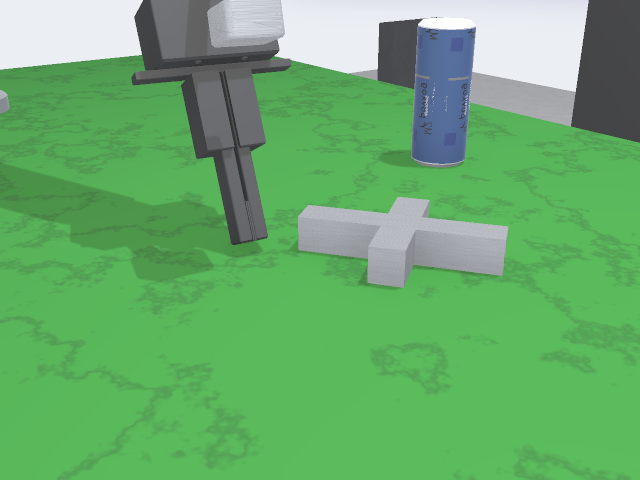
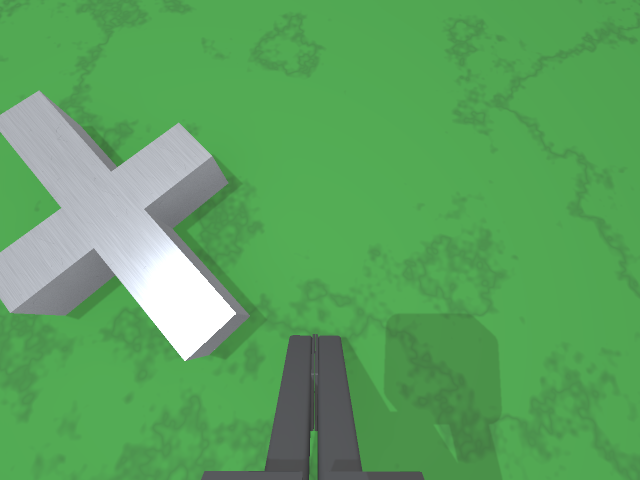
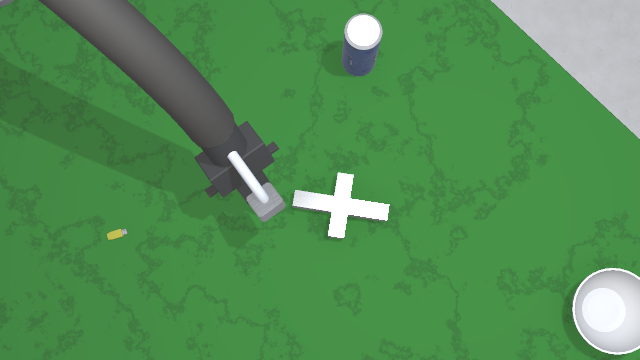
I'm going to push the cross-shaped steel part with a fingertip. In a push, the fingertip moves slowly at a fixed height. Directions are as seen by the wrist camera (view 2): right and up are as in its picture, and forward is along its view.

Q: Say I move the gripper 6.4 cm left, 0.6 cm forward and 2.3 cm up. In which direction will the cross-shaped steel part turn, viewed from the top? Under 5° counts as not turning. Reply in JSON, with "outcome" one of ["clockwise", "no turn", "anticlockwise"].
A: {"outcome": "clockwise"}

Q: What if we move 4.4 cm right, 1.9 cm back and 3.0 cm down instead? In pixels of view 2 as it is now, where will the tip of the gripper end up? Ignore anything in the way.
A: (434, 459)

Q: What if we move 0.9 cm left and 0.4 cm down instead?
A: (294, 365)
